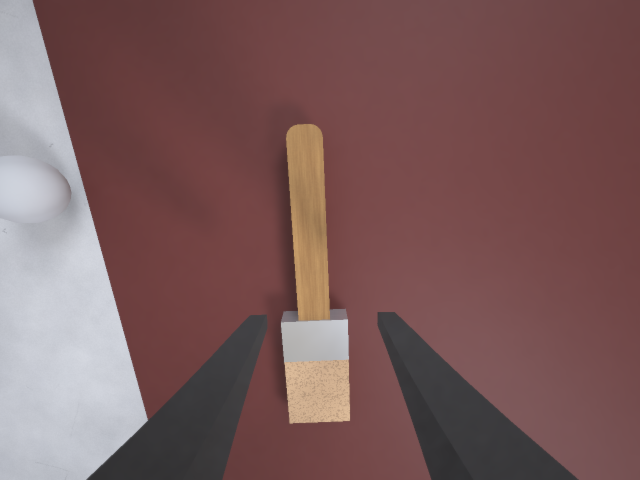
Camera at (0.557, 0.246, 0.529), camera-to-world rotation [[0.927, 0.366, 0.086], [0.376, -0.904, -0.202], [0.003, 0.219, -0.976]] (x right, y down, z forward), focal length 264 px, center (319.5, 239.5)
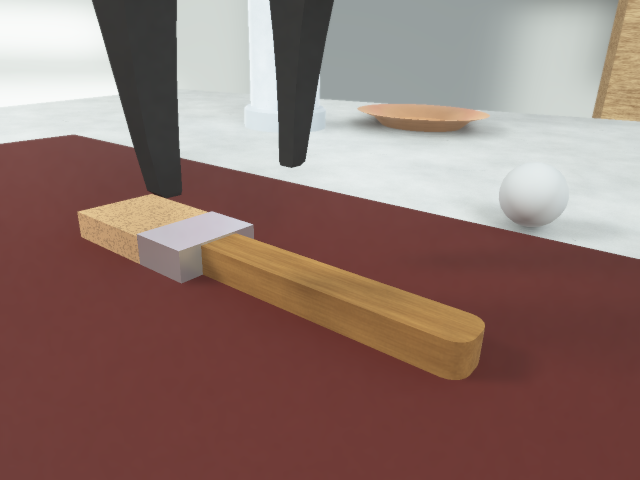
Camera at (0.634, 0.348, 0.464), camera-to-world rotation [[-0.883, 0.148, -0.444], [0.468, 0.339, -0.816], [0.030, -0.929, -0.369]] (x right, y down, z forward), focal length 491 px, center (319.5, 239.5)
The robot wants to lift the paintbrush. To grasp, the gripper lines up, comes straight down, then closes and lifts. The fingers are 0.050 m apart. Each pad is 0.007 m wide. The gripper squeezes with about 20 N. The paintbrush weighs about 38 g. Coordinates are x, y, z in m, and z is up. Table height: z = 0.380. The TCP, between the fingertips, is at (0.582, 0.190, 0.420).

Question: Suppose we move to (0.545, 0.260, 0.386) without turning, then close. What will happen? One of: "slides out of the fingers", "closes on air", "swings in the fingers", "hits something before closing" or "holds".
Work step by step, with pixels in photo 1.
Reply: Open fingertips: (258, 147) and (354, 145)
Their height above the table: 0.006 m
Way in: clear.
The fingers overlap it by 0.006 m from their tips.
Width at the pads: 0.017 m
Once gripped, the pads press on it head-on.
Weight: about 38 g
Center of mass: (314, 311), 0.093 m horizontally from the middle of where it's gripped
The pads can hold that.
Answer: holds
